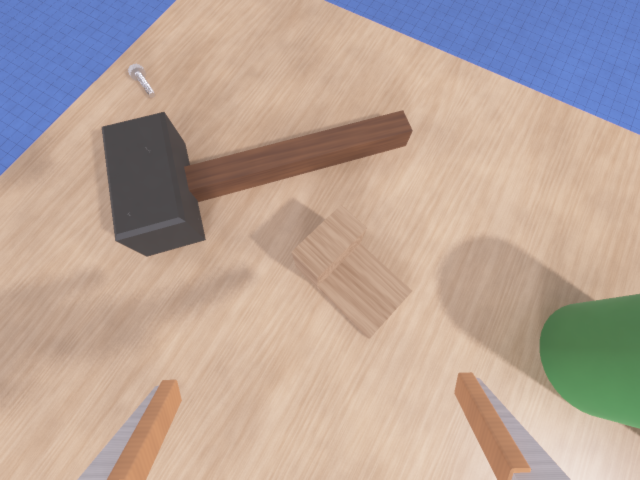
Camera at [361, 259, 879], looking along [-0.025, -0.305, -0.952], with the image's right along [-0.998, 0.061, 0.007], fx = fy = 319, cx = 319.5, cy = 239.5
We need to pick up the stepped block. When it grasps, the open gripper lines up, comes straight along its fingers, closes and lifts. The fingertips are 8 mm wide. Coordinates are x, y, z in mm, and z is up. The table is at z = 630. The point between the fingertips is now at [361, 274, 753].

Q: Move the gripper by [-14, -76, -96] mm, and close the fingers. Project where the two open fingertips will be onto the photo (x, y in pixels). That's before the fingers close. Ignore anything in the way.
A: [262, 254] and [400, 251]

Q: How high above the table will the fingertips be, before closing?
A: 27 mm

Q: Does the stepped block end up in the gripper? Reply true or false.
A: true
